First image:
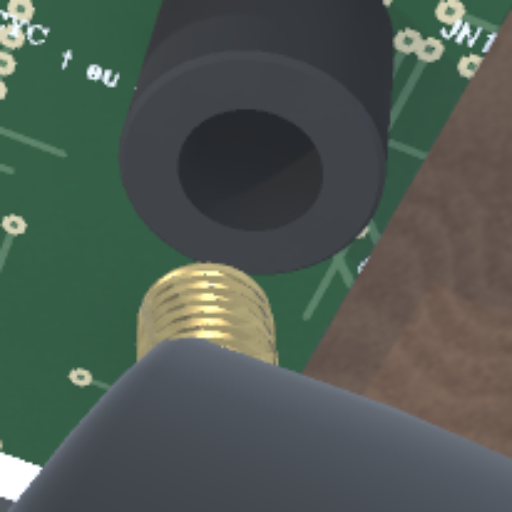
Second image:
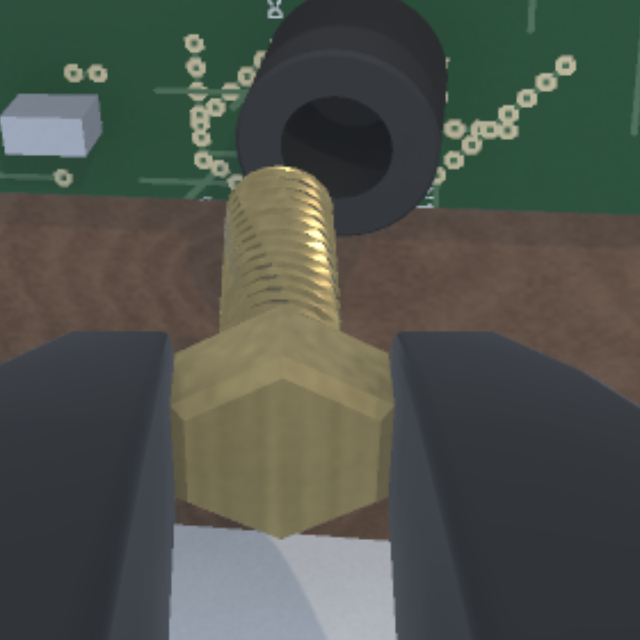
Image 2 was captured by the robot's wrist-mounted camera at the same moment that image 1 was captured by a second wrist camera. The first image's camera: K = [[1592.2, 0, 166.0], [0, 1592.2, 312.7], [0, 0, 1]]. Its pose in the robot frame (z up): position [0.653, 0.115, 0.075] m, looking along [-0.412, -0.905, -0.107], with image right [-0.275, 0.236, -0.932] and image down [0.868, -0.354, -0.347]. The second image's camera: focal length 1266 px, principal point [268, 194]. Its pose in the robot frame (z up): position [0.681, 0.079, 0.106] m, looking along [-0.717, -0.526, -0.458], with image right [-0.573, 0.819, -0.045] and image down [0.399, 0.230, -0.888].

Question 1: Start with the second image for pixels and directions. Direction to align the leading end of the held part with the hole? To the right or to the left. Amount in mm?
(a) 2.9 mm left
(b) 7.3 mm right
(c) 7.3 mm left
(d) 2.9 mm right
d
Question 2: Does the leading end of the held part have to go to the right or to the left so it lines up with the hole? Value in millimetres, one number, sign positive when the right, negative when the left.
2.9
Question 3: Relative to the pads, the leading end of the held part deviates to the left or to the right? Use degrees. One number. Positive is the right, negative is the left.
0
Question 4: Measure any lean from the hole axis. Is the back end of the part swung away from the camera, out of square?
Yes
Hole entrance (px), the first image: [250, 172]
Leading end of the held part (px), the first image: [205, 317]
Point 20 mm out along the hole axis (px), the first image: [210, 383]
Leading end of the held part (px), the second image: [279, 208]
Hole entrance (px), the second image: [336, 148]
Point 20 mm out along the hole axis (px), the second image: [302, 275]
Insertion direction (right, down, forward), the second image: [0.16, -0.46, 0.87]
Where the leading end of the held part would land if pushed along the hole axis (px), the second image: [300, 143]
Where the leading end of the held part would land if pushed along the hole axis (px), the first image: [227, 204]
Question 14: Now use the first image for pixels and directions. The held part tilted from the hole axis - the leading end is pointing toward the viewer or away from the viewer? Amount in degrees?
8° away
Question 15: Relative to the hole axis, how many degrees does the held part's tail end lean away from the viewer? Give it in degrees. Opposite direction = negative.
-8
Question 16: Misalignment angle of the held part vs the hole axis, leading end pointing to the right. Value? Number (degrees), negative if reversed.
-7
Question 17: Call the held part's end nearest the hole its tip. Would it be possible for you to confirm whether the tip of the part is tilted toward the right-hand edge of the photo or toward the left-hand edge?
It is tilted toward the left-hand edge.
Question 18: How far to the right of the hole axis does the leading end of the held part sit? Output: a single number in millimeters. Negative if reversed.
-1.0
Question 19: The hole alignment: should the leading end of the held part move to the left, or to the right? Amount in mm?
1.0 mm right
